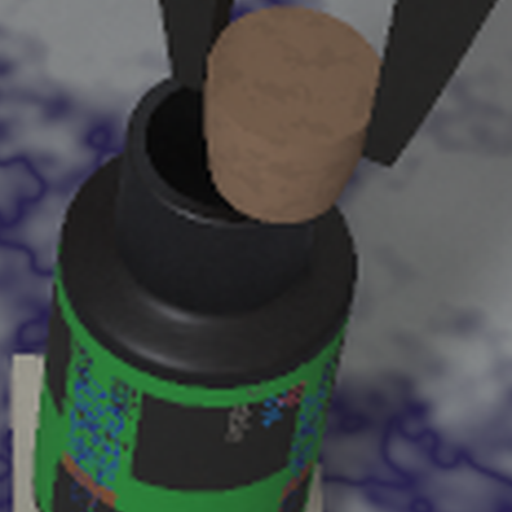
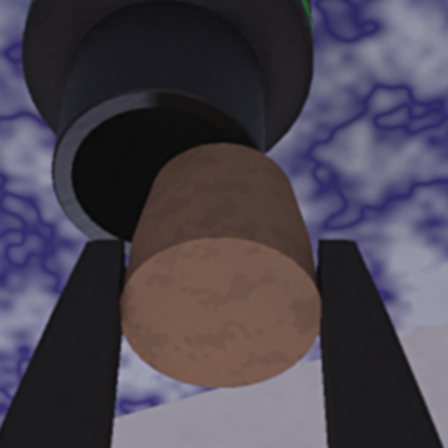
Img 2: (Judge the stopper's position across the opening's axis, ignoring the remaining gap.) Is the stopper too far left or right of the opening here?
right
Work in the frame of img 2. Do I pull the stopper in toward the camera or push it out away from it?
Pull it in toward the camera, 1.8 mm.
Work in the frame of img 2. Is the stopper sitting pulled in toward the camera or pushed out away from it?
Pushed out away from the camera, 1.8 mm.
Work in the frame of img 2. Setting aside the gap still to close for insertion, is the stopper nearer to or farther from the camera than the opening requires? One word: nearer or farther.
farther
